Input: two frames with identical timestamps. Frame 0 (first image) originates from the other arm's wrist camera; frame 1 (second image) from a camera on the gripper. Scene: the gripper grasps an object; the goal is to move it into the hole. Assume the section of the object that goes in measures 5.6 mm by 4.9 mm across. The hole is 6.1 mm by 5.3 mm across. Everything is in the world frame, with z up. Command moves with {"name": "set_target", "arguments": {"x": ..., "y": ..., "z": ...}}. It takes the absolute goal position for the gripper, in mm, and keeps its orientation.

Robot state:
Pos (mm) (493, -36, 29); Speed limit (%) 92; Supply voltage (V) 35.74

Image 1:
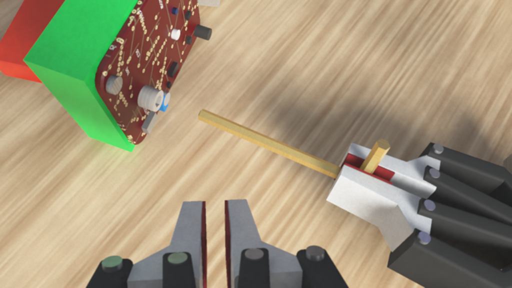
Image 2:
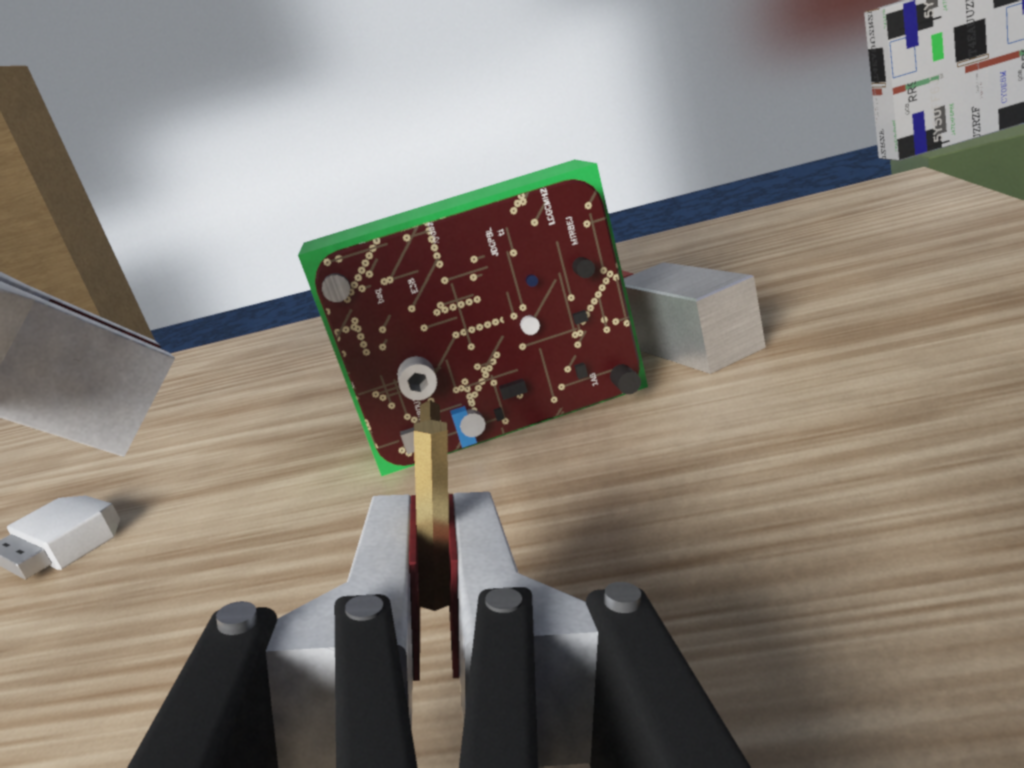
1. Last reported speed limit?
92%
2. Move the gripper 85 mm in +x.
{"name": "set_target", "arguments": {"x": 578, "y": -36, "z": 29}}
